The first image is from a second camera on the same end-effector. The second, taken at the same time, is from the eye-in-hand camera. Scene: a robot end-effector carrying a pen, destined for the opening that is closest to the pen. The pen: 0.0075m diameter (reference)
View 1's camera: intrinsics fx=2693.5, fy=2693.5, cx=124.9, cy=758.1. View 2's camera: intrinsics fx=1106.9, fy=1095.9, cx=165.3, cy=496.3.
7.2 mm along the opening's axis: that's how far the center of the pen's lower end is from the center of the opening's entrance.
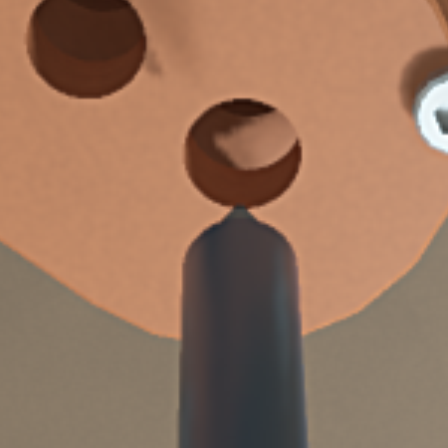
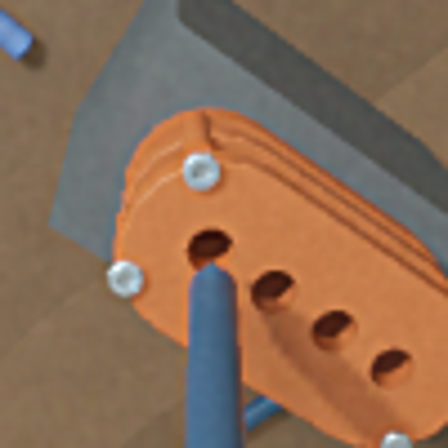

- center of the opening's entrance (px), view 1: (242, 154)
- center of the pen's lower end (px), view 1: (239, 209)
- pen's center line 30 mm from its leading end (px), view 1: (242, 419)
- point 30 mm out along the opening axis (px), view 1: (226, 363)
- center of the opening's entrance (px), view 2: (211, 251)
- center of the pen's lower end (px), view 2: (212, 263)
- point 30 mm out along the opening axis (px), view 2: (219, 324)
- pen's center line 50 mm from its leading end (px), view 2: (215, 421)
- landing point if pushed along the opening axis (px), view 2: (210, 247)
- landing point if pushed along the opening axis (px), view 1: (242, 163)

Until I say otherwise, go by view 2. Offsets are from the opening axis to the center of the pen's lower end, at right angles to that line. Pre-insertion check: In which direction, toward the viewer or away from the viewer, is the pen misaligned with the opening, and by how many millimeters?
Toward the viewer, 0.7 mm

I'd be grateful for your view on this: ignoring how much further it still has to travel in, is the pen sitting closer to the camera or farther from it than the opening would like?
closer

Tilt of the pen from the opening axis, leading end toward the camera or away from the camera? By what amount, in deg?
toward, 2°

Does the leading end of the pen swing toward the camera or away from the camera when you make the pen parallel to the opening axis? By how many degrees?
away, 2°

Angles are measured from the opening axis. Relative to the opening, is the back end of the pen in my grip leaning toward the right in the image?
No

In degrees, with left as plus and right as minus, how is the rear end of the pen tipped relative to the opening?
+2°

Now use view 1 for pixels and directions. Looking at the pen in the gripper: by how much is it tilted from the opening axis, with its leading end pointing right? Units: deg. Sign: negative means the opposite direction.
-2

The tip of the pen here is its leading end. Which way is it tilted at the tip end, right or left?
left
